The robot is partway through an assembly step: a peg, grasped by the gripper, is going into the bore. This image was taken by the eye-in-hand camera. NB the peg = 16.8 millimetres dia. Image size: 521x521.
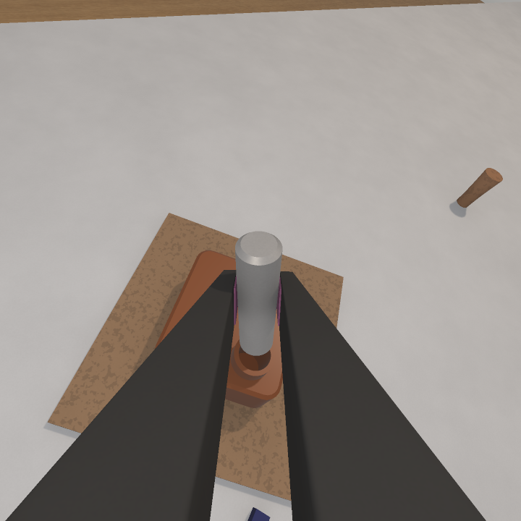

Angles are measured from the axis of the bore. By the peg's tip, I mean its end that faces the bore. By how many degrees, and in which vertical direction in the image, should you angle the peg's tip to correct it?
10° up
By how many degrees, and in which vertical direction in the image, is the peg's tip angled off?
10° down
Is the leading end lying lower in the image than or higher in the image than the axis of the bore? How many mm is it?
4.2 mm higher
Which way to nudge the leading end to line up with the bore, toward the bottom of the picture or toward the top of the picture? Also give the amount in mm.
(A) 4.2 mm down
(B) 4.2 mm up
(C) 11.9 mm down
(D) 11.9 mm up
A
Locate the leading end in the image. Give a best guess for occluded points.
(256, 342)
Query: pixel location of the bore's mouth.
(254, 353)
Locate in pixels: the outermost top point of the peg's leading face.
(256, 330)
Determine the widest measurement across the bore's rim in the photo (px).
34
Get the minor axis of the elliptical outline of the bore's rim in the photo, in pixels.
31
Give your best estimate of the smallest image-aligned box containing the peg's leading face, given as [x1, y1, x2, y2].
[243, 330, 268, 353]
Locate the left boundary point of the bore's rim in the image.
(238, 352)
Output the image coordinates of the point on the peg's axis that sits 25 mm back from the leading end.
(257, 315)
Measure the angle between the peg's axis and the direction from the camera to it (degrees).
28
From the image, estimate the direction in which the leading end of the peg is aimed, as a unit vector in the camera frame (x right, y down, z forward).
[-0.02, 0.67, 0.74]
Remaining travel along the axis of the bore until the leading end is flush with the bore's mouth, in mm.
6.4 mm
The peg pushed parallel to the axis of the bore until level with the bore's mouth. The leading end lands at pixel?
(253, 345)
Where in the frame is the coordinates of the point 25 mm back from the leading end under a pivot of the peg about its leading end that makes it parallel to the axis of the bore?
(269, 324)
